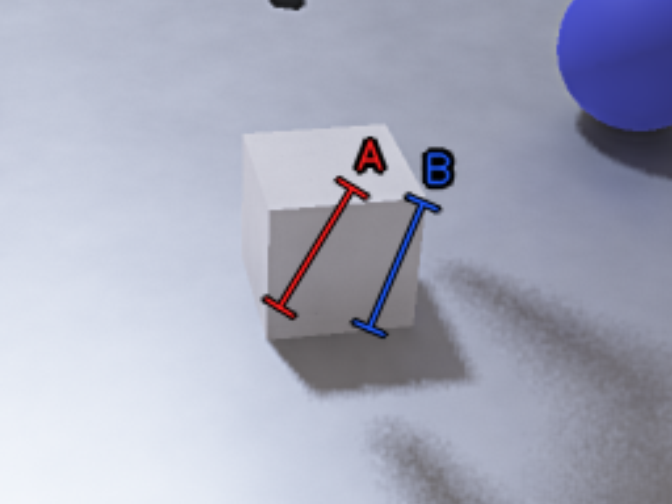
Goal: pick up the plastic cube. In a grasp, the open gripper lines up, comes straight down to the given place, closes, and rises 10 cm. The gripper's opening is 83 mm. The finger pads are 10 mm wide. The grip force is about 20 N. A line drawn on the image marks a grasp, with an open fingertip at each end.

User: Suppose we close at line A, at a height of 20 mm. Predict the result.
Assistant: It's held firmly, and lifts cleanly.
